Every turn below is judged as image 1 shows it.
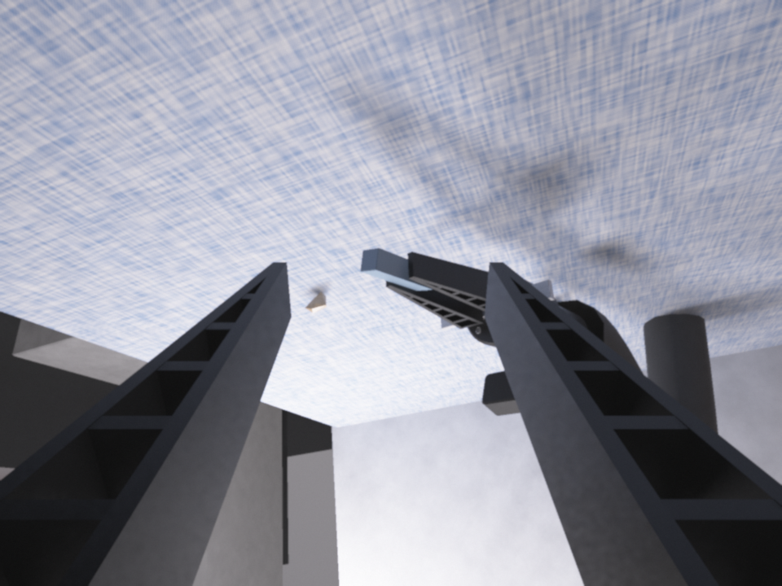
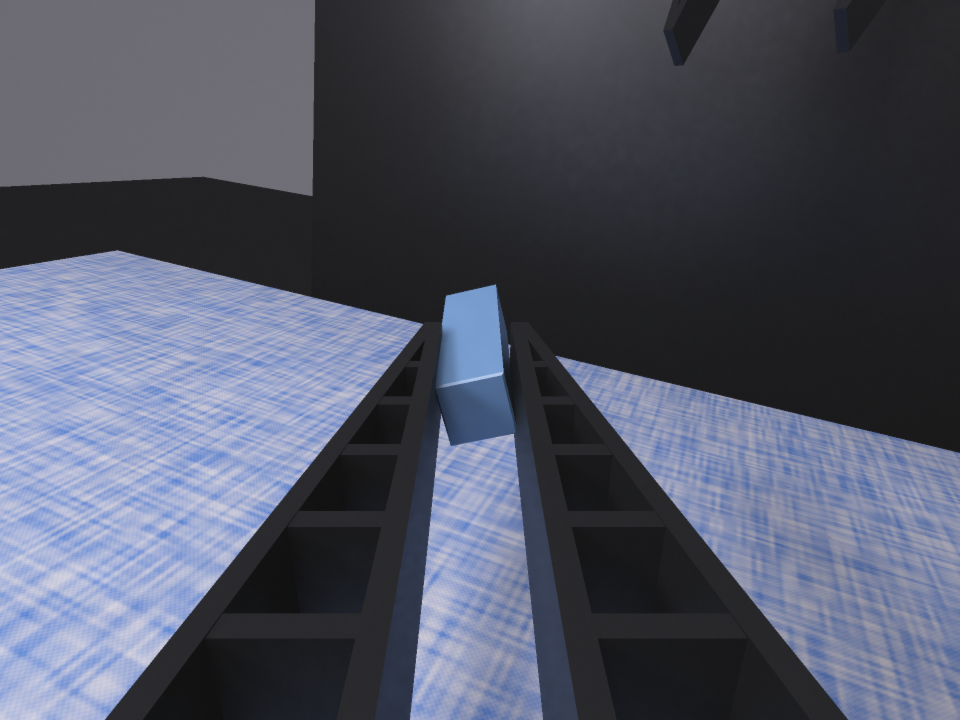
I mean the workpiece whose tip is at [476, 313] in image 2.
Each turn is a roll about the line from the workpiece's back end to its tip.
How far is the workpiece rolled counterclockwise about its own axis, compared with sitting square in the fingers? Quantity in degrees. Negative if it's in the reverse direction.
-13
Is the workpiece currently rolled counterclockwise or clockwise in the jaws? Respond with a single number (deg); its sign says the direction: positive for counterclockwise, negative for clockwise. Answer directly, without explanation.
-13
